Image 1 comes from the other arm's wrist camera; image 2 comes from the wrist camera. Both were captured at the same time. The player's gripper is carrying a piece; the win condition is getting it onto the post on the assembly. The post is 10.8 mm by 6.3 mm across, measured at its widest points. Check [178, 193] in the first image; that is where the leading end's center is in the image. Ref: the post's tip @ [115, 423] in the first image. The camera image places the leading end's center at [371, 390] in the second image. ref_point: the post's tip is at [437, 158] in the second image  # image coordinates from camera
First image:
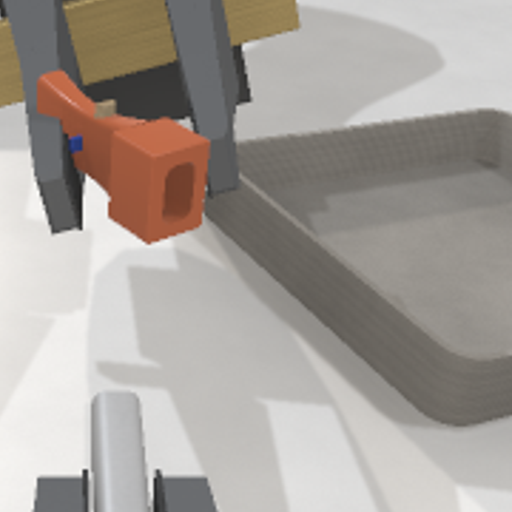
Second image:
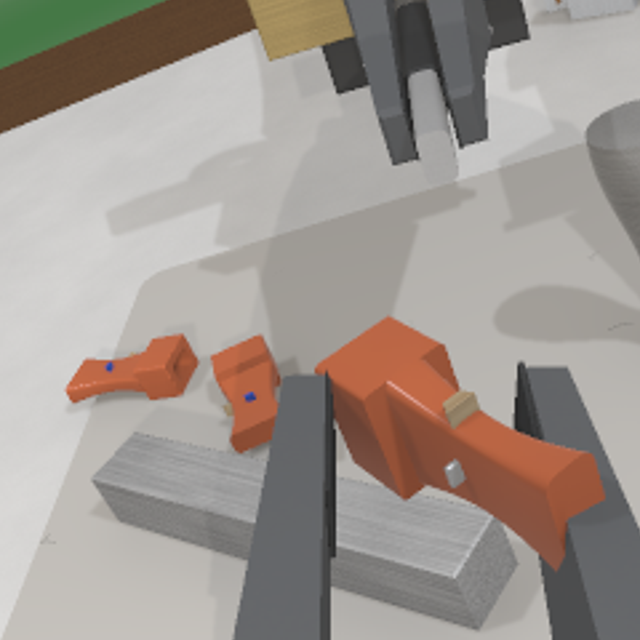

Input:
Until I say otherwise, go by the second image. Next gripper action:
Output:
Swing the piece's back end 34 deg left and 8 deg away from the camera, pivoting on its leading end. Move the piece 14 mm right and 3 mm towards the camera. Then slide it straight on.
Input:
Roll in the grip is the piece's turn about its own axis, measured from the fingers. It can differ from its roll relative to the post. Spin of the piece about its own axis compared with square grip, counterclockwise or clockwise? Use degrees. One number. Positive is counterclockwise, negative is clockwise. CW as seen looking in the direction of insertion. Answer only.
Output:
20
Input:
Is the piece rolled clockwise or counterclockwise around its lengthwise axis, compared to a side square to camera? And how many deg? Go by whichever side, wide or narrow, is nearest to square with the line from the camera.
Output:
28 deg clockwise
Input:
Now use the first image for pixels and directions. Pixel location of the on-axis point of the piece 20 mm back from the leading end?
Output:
[111, 152]
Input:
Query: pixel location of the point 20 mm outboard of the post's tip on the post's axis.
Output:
[109, 338]
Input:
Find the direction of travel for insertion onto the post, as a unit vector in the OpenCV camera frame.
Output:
[0.00, 0.60, -0.80]
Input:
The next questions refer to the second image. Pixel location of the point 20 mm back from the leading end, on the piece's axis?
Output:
[464, 449]
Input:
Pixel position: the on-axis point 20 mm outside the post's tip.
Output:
[446, 207]
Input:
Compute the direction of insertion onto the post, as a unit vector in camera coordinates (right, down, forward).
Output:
[-0.02, -0.52, 0.85]
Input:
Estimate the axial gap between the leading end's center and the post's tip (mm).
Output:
66
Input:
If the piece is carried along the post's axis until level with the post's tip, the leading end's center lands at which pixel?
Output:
[365, 178]
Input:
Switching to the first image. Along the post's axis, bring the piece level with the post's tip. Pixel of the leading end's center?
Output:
[220, 423]
